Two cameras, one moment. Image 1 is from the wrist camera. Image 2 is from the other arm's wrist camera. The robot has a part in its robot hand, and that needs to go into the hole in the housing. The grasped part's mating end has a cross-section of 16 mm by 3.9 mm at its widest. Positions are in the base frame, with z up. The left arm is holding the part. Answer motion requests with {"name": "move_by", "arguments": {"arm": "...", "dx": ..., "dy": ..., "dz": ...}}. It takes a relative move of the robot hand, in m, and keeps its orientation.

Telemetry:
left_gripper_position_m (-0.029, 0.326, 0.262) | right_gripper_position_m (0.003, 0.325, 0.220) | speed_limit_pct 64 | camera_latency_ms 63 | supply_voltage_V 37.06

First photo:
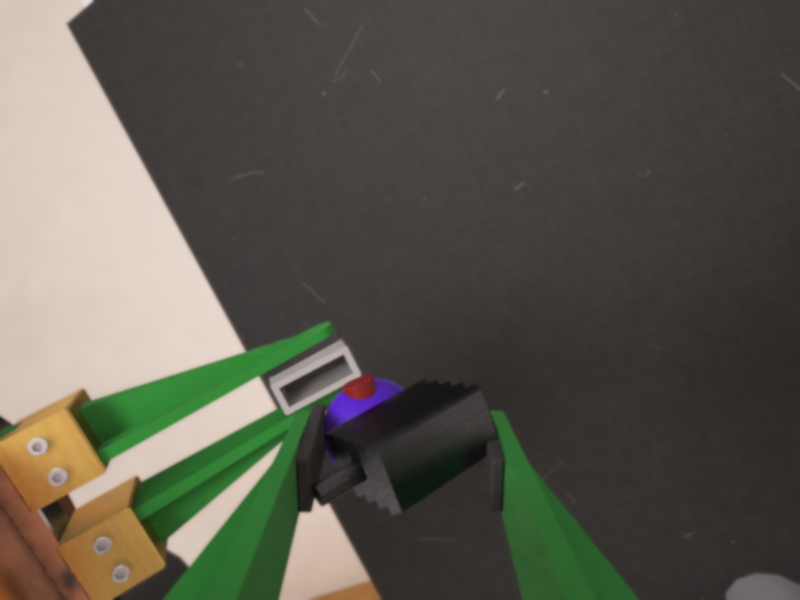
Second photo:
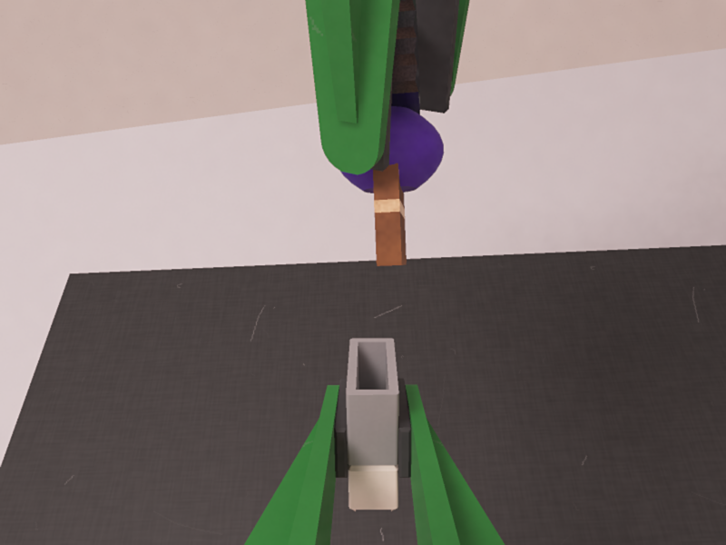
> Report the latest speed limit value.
64%
